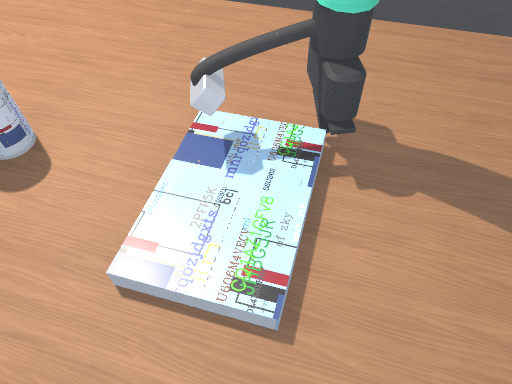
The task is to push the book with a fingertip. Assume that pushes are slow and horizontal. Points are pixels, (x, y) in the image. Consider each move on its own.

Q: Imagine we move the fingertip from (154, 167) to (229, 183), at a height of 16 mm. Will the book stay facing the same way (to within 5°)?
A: No

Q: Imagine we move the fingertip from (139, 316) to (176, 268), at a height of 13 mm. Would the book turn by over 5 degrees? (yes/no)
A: no

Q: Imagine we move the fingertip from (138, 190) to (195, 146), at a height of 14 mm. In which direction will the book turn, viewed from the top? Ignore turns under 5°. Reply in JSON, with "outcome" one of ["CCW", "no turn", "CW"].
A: {"outcome": "CW"}

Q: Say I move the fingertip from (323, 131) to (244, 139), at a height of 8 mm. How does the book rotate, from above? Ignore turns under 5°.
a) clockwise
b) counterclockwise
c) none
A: b

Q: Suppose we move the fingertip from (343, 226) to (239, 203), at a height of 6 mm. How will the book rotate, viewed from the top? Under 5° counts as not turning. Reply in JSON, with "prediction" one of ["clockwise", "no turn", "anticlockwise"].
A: {"prediction": "no turn"}

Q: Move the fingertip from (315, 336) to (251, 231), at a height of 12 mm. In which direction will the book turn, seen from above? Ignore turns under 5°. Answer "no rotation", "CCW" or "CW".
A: CW

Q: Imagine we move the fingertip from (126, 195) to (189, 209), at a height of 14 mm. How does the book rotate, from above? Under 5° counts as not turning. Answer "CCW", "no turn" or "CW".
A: CCW

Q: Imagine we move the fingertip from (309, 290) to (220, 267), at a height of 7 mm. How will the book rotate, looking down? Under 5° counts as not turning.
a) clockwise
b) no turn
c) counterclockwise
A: a

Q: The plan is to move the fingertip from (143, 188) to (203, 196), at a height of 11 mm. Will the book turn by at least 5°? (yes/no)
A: no

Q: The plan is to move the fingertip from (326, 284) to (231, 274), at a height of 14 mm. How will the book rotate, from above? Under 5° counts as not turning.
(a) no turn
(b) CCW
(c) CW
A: c
